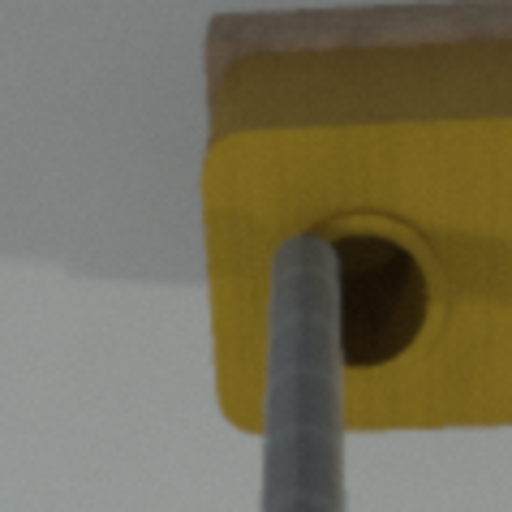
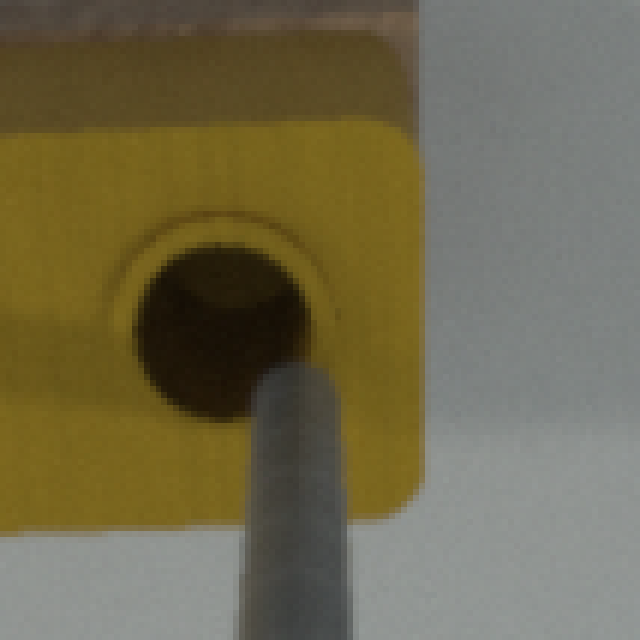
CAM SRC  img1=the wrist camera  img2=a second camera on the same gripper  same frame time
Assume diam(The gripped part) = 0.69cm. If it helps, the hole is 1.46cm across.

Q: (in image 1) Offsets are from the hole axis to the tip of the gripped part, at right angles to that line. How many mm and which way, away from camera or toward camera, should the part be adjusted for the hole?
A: 5 mm away from the camera.
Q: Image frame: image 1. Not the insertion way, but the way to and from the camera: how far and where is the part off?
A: 5 mm too close to the camera
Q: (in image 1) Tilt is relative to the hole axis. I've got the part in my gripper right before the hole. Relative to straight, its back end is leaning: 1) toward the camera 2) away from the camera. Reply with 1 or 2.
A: 2
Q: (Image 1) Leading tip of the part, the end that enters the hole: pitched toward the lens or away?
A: Toward the lens
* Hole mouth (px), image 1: x=360, y=302
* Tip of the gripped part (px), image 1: x=304, y=267
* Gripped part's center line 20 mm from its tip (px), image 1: x=304, y=360
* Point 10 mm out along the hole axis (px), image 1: x=363, y=338
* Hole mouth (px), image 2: x=223, y=334
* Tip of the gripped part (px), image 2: x=297, y=406
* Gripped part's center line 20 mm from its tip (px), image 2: x=296, y=481
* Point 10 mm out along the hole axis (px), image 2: x=218, y=377
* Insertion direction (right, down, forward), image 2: [0.03, -0.53, 0.84]
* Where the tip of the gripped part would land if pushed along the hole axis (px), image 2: x=297, y=393
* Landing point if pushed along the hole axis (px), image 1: x=304, y=257
